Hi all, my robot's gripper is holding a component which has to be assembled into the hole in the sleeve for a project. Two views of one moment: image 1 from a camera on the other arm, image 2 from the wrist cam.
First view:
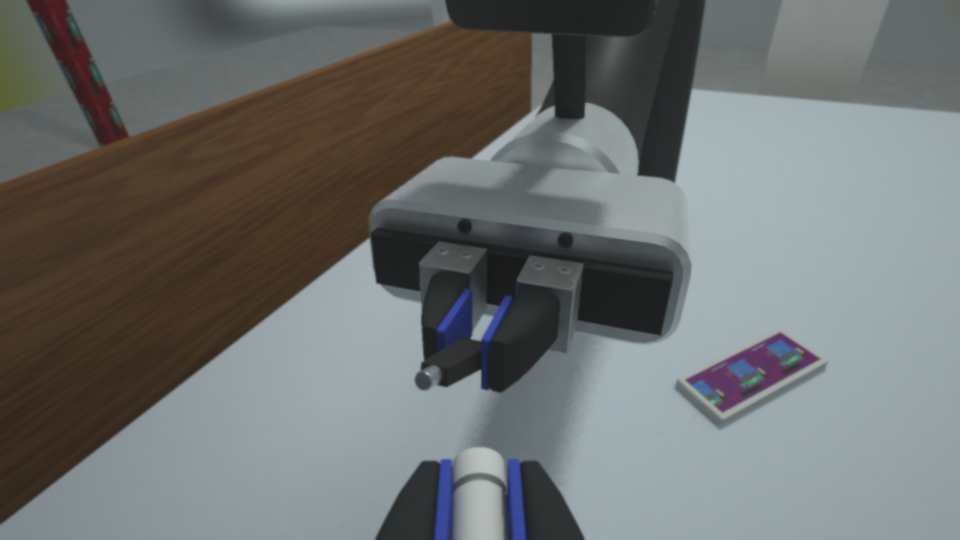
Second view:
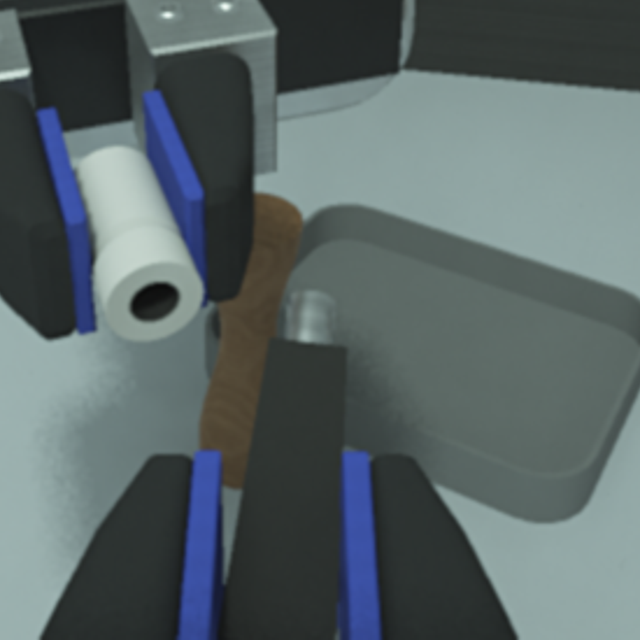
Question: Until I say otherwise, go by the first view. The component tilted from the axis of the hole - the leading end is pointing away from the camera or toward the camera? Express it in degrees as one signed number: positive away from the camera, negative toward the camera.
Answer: -23.9
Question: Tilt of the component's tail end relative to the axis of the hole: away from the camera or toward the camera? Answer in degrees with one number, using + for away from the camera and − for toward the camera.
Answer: 23.9
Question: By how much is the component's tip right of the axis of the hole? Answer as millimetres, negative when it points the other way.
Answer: -12.8
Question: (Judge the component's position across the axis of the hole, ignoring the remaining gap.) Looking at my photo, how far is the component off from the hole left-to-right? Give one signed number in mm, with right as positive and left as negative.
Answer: -12.8 mm
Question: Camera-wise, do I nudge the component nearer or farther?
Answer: farther
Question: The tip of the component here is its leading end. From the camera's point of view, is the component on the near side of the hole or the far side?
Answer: The near side.
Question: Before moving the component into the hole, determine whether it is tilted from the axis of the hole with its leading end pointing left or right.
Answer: left
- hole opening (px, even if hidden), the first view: (478, 464)
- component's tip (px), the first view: (422, 381)
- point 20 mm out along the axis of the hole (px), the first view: (476, 396)
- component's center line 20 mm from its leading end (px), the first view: (460, 359)
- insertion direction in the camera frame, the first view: [0.02, 0.50, -0.86]
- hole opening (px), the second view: (154, 302)
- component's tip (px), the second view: (312, 300)
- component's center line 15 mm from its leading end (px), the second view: (295, 458)
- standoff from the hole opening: 15.2 mm
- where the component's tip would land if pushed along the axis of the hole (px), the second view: (262, 206)
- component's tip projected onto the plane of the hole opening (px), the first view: (417, 433)
